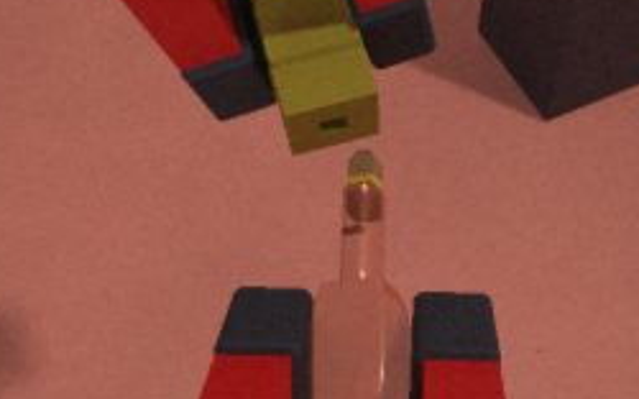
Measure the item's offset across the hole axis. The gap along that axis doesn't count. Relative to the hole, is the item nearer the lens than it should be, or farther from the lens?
Nearer
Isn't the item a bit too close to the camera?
Yes
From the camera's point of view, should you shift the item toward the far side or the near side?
The far side
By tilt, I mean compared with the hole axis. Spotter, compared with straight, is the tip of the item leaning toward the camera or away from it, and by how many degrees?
Away from the camera, 3°
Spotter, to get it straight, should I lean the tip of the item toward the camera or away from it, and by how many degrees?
Toward the camera, 3°
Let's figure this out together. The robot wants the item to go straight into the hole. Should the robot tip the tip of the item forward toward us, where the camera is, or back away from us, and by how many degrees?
Forward toward us, 3 degrees.
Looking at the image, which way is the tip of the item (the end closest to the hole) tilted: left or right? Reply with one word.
right
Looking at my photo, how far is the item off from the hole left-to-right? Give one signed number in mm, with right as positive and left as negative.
+2.9 mm
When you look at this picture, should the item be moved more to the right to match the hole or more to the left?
left
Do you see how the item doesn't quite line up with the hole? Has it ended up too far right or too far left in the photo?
It's ended up too far right.
